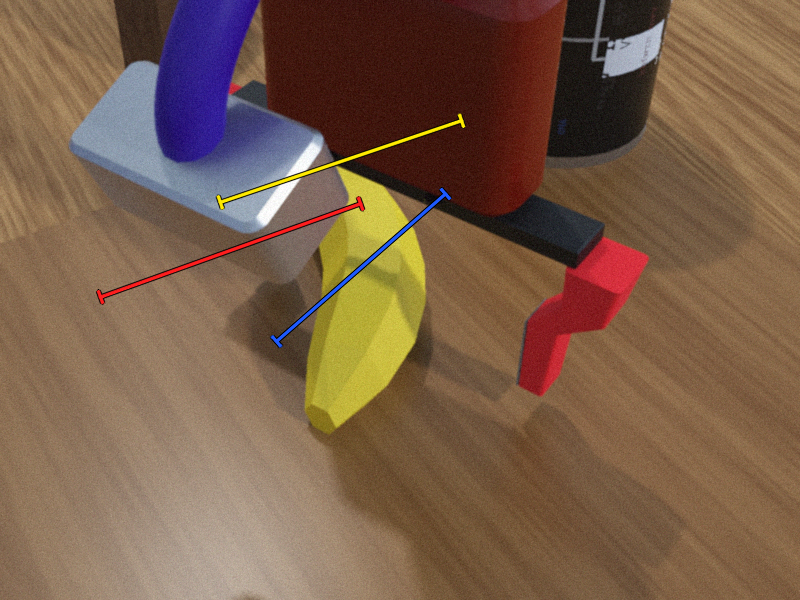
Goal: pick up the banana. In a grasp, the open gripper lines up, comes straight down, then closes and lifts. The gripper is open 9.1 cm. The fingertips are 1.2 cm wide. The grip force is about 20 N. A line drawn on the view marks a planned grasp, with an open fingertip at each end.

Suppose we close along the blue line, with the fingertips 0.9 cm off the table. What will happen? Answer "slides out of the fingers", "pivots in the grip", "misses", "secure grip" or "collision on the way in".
secure grip
